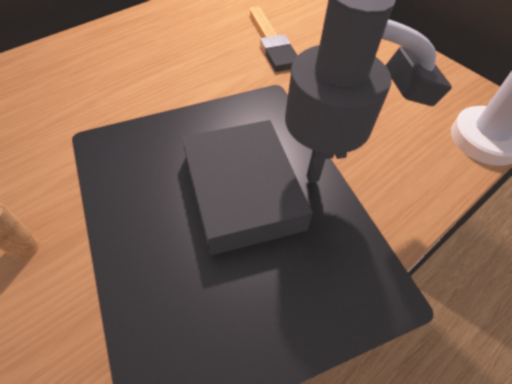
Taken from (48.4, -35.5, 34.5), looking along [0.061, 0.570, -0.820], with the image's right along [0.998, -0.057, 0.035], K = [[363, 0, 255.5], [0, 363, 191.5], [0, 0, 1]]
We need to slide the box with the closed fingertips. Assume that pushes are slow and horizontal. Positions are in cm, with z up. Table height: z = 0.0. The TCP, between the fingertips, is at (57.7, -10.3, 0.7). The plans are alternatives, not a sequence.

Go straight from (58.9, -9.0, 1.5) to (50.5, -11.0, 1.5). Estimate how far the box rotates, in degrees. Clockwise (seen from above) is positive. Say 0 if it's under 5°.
0

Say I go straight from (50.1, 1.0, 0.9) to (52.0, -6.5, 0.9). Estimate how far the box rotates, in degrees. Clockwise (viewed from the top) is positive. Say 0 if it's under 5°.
11

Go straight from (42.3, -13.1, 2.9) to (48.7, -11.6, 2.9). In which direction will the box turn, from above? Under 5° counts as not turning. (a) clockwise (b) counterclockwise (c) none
c

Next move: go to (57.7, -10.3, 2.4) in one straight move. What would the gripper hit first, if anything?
Nothing

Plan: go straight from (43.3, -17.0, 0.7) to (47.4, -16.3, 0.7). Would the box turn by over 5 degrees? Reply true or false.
true

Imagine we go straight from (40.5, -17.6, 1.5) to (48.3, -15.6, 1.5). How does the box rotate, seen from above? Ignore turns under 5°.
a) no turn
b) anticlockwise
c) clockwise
b

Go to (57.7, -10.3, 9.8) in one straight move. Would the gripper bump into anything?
No.

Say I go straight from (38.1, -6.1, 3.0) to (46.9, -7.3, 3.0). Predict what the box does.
It slides, and turns clockwise by about 20° (seen from above).

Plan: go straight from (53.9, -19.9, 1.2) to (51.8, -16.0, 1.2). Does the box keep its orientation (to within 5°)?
Yes

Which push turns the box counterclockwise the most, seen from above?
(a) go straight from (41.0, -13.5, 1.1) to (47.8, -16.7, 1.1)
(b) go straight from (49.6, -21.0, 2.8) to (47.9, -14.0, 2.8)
(a)

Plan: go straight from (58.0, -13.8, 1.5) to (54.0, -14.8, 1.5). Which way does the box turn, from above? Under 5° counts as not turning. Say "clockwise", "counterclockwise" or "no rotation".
clockwise

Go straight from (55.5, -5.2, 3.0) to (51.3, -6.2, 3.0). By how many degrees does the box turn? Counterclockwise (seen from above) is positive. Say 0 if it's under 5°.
14

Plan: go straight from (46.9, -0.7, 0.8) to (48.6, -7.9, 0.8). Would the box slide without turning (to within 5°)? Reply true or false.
true

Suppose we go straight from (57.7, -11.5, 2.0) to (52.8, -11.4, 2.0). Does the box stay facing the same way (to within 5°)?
Yes
